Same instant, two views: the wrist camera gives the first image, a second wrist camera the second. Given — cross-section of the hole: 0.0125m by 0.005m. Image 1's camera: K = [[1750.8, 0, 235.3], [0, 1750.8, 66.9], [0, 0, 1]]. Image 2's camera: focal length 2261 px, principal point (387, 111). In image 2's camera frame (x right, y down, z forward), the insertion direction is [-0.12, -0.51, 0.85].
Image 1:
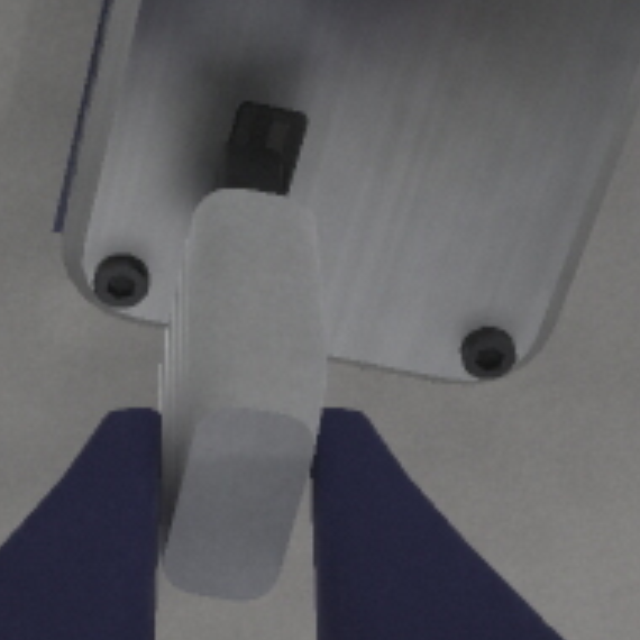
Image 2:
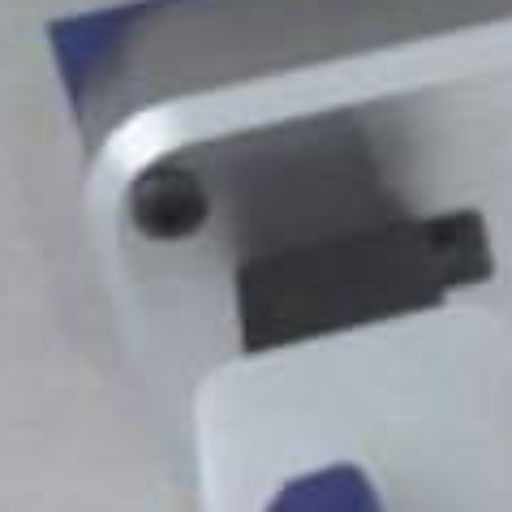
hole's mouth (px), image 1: (255, 178)
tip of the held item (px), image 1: (237, 208)
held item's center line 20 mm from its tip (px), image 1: (237, 356)
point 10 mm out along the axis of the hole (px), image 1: (257, 245)
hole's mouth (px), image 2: (384, 267)
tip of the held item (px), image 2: (335, 269)
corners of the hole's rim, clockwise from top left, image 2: (277, 258), (476, 210), (490, 275), (294, 322)
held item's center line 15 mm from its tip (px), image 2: (364, 422)
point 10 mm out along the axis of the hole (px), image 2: (406, 365)
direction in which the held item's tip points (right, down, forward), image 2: [-0.12, -0.51, 0.85]
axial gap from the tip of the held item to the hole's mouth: 0.1 mm
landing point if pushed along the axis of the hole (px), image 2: (335, 267)
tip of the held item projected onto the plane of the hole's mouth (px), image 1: (237, 207)
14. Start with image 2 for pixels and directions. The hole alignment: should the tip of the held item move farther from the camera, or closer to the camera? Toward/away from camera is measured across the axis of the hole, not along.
farther
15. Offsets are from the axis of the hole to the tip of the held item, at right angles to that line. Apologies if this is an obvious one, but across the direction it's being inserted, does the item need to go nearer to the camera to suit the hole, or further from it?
further
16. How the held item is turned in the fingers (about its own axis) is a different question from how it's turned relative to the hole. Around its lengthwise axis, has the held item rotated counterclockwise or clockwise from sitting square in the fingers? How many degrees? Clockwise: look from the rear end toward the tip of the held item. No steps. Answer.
12° clockwise
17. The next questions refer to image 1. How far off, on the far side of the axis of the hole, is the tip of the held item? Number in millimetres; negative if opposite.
2.7
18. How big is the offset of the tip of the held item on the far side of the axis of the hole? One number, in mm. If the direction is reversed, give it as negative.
2.7
